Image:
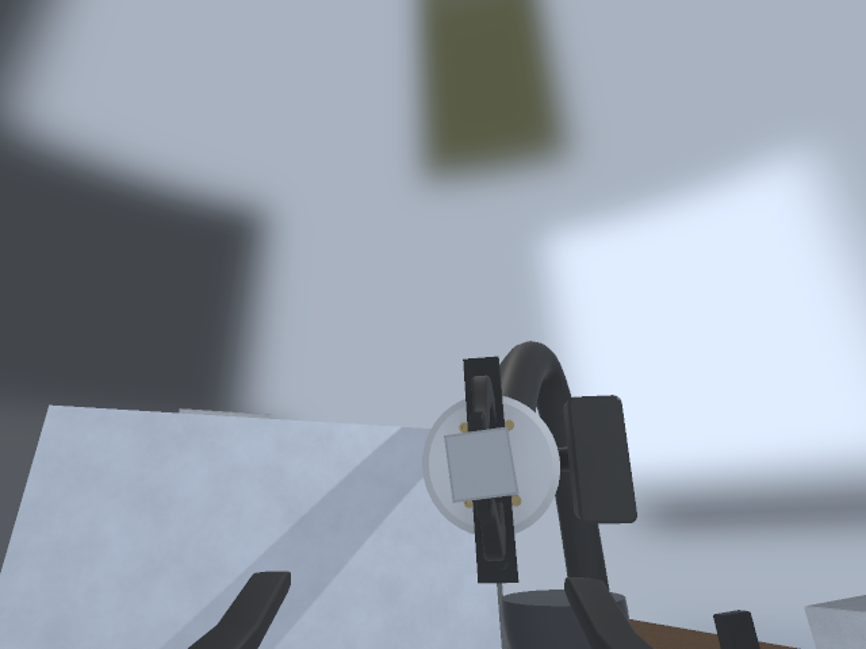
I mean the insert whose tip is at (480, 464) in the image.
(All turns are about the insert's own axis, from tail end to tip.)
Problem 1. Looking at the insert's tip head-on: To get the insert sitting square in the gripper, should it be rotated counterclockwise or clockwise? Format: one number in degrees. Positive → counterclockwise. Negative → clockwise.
-4.7

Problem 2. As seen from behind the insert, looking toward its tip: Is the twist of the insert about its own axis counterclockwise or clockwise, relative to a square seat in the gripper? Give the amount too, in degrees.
Clockwise, 4.7°
